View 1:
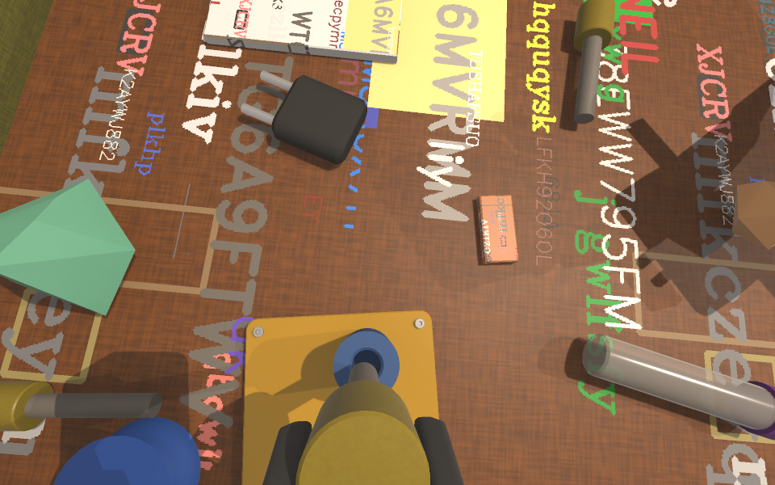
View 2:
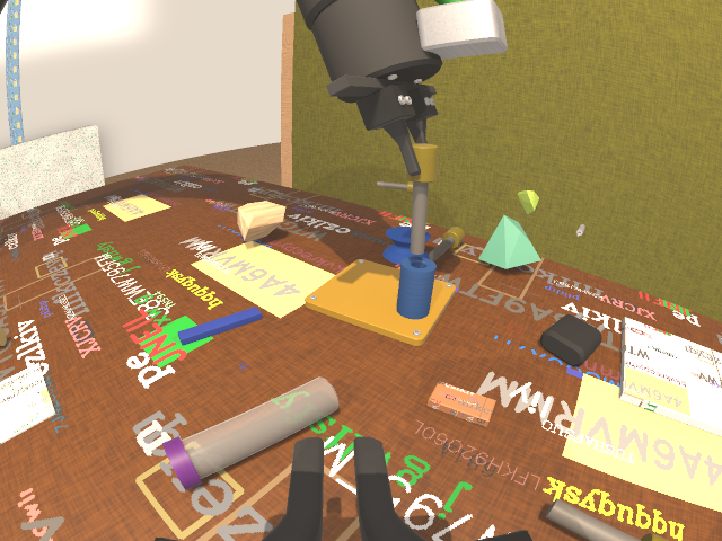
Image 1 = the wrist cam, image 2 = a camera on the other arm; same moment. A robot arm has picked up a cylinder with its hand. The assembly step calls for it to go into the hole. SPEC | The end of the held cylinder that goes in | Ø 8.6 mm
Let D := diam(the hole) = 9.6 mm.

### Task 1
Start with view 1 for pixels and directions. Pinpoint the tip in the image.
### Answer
(363, 376)
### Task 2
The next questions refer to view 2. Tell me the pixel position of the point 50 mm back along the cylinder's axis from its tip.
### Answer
(421, 170)
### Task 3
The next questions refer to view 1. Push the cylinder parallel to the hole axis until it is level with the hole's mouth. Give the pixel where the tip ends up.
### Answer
(363, 373)
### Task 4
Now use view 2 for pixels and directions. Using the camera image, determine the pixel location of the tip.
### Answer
(417, 251)
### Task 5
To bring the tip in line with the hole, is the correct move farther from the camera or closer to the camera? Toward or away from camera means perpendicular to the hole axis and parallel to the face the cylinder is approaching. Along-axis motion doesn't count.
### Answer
closer
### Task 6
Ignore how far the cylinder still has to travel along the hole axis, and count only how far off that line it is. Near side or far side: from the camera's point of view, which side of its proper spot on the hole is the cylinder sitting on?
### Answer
Far side
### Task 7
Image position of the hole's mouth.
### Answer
(418, 264)
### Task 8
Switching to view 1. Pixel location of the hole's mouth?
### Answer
(366, 365)
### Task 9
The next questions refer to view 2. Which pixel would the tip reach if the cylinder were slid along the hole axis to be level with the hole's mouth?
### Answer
(415, 262)
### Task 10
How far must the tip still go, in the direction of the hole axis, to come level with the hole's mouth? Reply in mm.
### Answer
7.3 mm
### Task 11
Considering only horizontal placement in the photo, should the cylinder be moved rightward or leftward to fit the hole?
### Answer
It should be moved rightward.
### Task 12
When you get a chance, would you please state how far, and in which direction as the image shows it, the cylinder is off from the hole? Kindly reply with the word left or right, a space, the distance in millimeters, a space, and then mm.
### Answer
left 2.0 mm
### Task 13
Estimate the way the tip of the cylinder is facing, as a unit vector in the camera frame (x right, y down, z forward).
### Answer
[0.01, 0.89, 0.45]
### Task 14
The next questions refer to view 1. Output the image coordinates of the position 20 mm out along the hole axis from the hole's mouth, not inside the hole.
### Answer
(365, 375)
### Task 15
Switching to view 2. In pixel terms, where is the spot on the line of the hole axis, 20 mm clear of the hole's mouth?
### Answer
(422, 233)
